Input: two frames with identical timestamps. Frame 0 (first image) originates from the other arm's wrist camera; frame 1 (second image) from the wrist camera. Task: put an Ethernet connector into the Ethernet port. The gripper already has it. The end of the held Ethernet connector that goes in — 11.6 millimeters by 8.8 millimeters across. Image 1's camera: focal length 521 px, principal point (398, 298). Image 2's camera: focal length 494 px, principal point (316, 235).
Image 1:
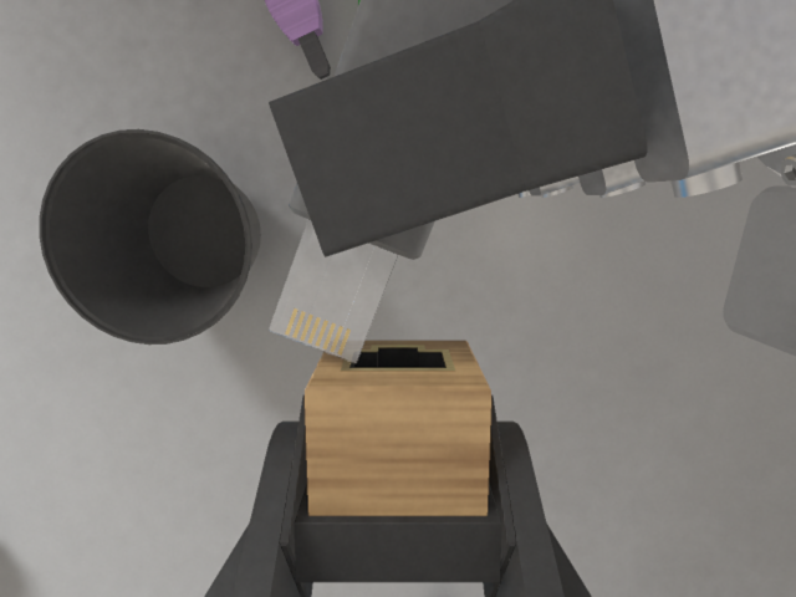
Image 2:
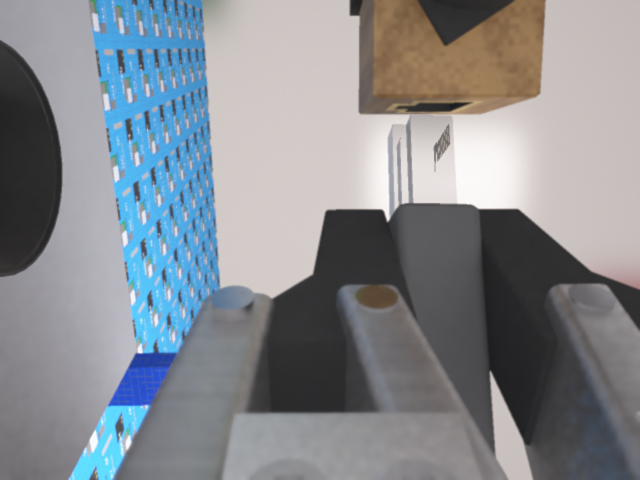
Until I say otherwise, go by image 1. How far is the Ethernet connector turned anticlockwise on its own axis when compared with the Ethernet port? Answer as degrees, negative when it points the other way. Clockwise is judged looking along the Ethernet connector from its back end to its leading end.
-1
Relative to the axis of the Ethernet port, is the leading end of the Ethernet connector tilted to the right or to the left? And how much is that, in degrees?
Left, 21°
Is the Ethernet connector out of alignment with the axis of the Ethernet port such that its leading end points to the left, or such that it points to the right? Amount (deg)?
Left, 21°
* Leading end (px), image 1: (316, 341)
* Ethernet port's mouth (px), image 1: (397, 359)
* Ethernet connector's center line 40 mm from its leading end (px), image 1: (431, 36)
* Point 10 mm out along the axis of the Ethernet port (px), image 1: (397, 285)
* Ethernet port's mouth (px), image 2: (436, 107)
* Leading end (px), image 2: (422, 130)
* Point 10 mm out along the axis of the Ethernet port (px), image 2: (434, 176)
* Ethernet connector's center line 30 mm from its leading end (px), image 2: (430, 312)
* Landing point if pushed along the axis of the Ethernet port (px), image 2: (423, 114)
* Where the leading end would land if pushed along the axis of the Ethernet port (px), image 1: (316, 360)
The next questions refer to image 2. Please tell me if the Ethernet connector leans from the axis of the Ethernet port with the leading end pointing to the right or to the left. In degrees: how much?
Left, 4°
